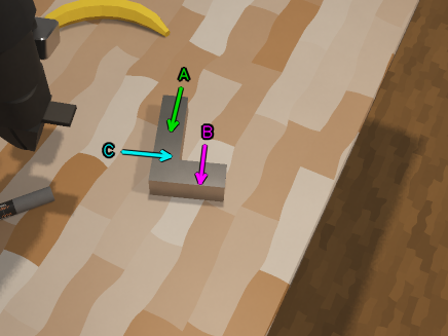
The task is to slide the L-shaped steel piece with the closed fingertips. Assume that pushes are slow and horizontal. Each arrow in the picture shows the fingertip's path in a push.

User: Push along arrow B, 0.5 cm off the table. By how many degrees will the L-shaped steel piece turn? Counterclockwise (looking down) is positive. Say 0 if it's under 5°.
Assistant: -10
